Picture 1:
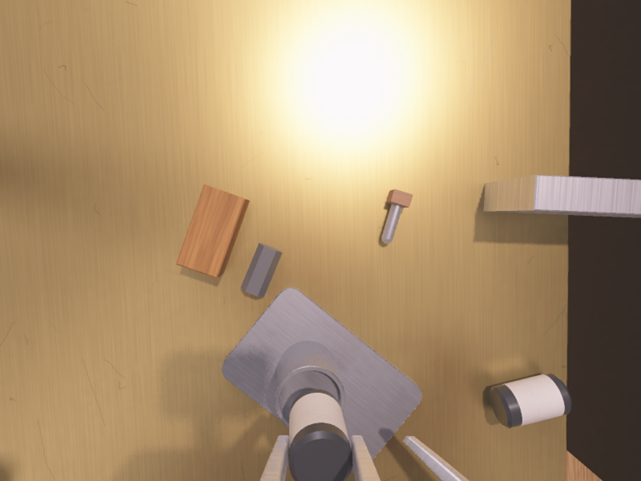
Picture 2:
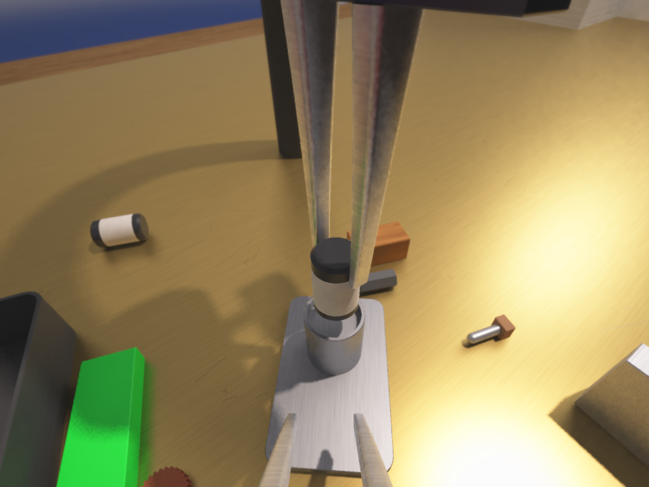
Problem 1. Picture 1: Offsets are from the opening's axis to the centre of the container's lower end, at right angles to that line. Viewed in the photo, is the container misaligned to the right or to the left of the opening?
Right
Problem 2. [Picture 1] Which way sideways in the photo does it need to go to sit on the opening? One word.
left
